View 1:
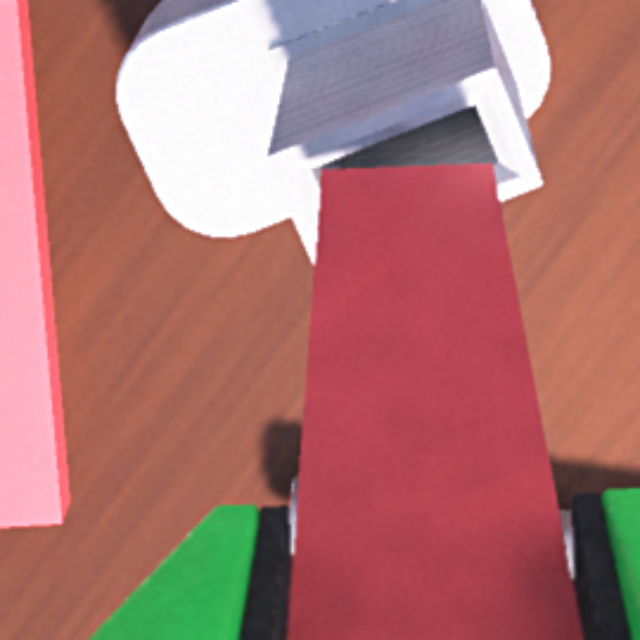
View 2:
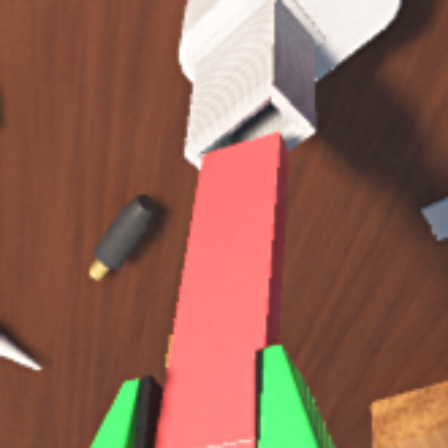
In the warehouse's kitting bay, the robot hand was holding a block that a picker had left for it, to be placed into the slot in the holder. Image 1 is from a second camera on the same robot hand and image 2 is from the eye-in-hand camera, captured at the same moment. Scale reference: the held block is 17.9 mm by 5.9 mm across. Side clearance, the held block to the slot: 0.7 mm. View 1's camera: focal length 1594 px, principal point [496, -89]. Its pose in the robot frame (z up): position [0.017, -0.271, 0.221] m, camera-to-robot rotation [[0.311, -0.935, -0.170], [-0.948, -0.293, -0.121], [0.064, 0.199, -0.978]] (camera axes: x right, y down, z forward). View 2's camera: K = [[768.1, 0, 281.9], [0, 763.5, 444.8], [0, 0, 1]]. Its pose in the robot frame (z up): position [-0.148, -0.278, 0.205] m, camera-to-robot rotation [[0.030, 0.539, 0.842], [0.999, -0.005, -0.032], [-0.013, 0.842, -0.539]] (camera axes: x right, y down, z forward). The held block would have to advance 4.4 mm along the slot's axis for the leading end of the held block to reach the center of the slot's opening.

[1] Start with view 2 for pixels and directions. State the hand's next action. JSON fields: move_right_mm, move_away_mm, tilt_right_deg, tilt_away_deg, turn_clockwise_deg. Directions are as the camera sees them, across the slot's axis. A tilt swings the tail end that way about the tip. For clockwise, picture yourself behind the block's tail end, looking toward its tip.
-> {"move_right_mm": 0.4, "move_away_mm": 0.5, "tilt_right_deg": 2, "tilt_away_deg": 2, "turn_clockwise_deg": -21}
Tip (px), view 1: [407, 191]
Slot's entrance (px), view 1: [405, 171]
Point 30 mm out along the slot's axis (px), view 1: [408, 291]
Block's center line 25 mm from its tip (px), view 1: [414, 306]
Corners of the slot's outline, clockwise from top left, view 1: [309, 174], [476, 109], [500, 168], [335, 232]
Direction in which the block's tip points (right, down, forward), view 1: [-0.08, -0.24, 0.97]
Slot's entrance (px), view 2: [248, 143]
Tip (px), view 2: [246, 154]
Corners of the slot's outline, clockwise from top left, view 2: [206, 157], [270, 106], [292, 129], [229, 177]
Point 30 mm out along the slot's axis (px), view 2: [243, 237]
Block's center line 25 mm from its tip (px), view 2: [237, 229]
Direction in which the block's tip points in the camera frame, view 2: [0.04, -0.82, 0.57]
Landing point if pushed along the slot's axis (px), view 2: [247, 141]
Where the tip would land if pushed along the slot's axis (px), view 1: [407, 176]
